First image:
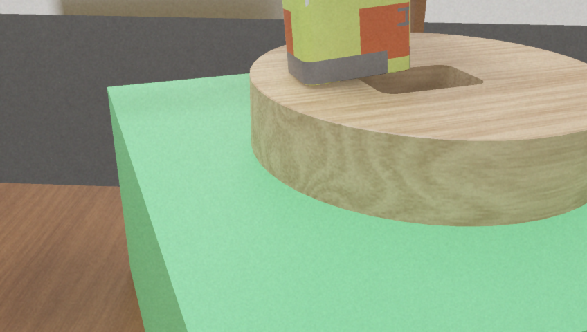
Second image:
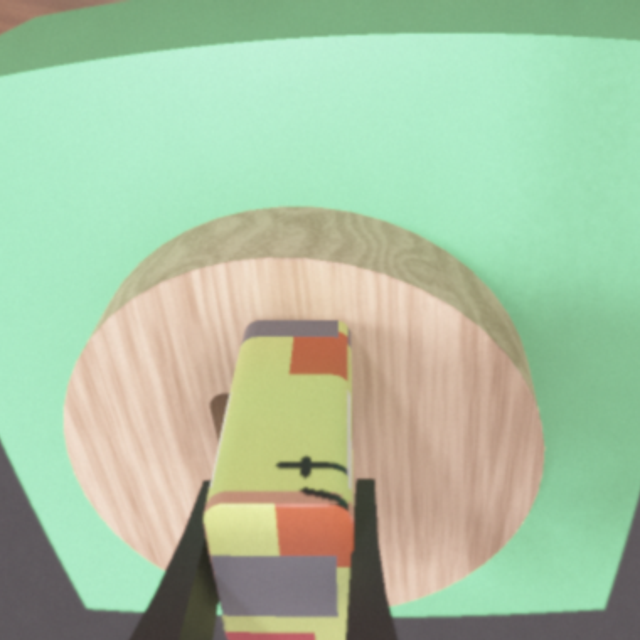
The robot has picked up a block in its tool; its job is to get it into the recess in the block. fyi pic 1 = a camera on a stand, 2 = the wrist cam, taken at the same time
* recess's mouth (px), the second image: (268, 453)
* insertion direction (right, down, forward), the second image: [0.00, -0.64, 0.77]
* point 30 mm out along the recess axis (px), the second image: (252, 544)
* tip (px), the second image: (299, 391)
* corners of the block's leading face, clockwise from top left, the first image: (285, 70), (384, 55), (415, 69), (306, 87)

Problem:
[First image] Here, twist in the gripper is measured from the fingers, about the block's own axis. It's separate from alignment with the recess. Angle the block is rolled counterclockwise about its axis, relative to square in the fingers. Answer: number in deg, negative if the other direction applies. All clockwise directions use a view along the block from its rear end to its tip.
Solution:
-4

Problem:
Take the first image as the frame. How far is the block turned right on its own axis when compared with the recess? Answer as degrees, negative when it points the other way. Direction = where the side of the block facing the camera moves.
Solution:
-4
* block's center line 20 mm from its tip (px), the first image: (345, 11)

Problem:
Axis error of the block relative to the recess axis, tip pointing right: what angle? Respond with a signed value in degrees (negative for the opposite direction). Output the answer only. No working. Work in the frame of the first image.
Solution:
5

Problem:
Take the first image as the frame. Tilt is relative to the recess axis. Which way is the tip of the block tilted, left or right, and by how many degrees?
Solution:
Right, 5 degrees

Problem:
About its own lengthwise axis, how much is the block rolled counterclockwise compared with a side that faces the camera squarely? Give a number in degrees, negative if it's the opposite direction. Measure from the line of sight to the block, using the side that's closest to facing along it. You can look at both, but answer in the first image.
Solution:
22
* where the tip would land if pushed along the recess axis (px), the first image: (348, 75)

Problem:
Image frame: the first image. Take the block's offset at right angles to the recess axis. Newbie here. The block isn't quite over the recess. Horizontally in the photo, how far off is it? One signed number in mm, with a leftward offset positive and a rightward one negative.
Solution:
+24.0 mm

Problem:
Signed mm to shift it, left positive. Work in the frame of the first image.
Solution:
-24.0 mm
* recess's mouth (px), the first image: (418, 78)
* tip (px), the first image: (348, 70)
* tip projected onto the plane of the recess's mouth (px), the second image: (300, 385)
